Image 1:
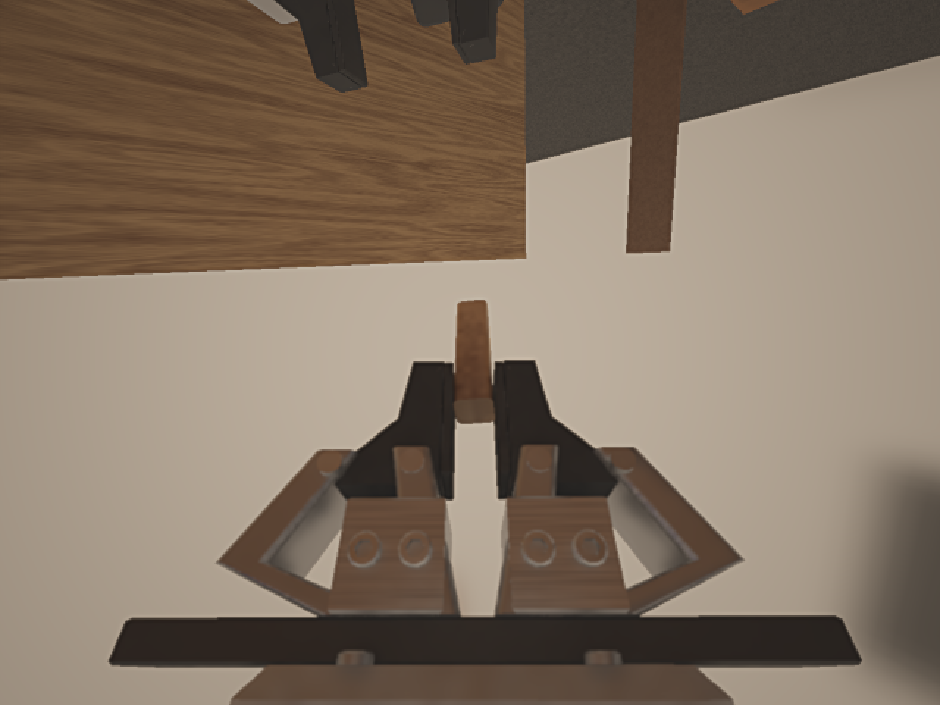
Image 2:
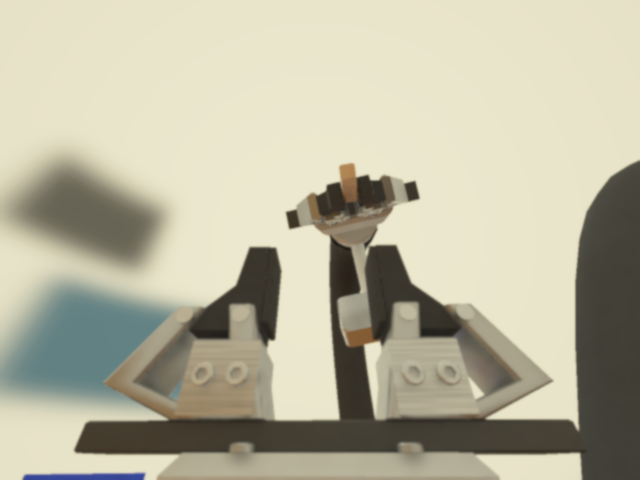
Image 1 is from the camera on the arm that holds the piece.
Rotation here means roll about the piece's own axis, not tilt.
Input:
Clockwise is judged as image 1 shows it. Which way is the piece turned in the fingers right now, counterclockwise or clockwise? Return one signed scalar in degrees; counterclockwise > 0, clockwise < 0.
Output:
6
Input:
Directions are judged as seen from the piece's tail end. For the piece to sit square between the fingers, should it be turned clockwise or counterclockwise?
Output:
Clockwise
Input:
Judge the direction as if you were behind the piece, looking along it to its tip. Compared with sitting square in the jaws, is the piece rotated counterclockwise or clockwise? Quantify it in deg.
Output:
Counterclockwise, 6°
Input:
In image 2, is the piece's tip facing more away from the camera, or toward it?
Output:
Toward
